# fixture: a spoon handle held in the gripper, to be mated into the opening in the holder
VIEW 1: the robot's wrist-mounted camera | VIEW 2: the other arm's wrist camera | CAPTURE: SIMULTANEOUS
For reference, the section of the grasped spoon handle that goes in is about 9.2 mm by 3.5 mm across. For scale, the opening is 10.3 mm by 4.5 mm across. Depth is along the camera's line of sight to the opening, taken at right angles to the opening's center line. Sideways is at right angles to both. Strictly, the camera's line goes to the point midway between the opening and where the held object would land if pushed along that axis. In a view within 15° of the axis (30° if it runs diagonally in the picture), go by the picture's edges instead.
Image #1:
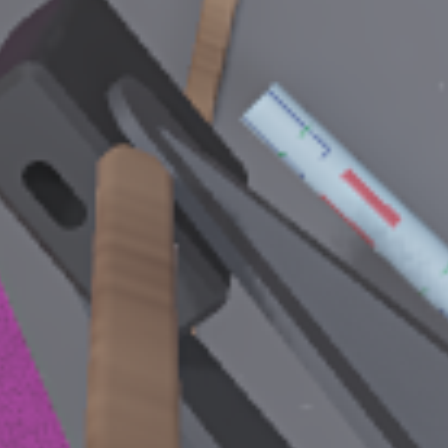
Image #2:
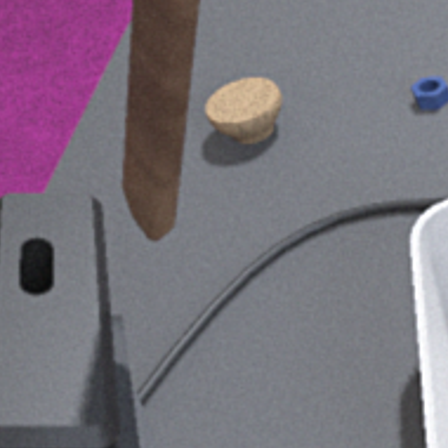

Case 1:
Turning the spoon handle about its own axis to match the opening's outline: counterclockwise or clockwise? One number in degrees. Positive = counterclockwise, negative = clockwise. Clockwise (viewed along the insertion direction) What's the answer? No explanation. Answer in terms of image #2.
-28
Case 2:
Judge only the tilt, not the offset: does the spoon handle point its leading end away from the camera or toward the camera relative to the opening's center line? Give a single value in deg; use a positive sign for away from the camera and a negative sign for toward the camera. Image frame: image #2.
11
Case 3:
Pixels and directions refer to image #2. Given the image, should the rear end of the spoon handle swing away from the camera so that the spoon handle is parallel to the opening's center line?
yes
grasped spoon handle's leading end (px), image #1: (135, 157)
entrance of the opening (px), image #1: (54, 195)
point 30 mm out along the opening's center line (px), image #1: (8, 296)
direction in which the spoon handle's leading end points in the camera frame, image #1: [-0.02, -0.36, 0.93]
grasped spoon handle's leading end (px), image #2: (146, 224)
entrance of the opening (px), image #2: (36, 265)
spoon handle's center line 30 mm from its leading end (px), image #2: (161, 46)
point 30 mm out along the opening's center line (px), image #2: (35, 67)
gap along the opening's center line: 7.5 mm
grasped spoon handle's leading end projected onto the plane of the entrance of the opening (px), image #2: (144, 269)
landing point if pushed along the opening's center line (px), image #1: (143, 136)
